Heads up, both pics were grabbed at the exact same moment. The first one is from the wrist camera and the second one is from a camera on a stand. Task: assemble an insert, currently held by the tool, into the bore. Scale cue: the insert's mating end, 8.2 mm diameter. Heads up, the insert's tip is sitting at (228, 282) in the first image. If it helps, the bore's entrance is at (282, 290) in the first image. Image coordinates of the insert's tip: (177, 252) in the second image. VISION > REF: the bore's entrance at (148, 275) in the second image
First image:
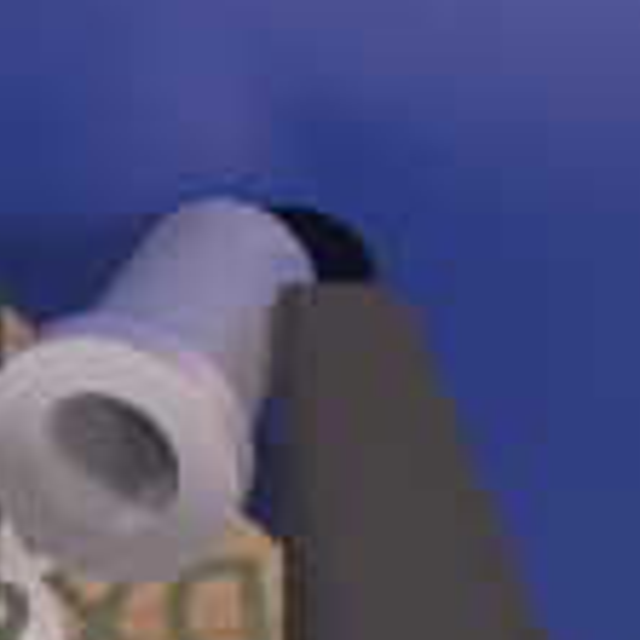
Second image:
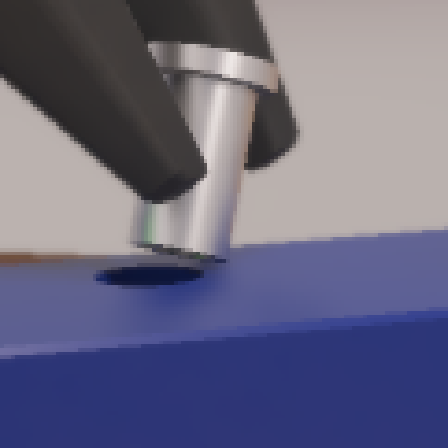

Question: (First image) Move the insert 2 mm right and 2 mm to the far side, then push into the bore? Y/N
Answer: No. Tilt the insert's tail end 19.1 deg right and 6.0 deg to the far side, pivoting on its tip. Then make that move, and guide it straight in.
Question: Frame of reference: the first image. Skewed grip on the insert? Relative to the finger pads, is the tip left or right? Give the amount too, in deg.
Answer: Right, 19.5 deg
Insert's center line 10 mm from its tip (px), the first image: (155, 389)
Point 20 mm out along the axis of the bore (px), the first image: (307, 568)
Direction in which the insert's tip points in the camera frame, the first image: [0.33, -0.34, 0.88]
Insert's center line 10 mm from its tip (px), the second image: (199, 131)
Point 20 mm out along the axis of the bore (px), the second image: (137, 27)
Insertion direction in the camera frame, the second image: [0.05, 0.99, 0.10]
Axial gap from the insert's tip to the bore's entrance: 2 mm
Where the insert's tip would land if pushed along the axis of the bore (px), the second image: (177, 270)
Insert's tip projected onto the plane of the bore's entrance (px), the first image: (227, 264)
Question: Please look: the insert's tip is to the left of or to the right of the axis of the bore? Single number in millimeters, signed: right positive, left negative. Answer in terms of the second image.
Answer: +2
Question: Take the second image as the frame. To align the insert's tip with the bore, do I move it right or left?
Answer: Left
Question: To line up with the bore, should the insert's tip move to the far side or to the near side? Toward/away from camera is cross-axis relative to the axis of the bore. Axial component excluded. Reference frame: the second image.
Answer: Near side
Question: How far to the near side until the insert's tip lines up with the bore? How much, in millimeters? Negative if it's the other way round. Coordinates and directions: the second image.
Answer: +2
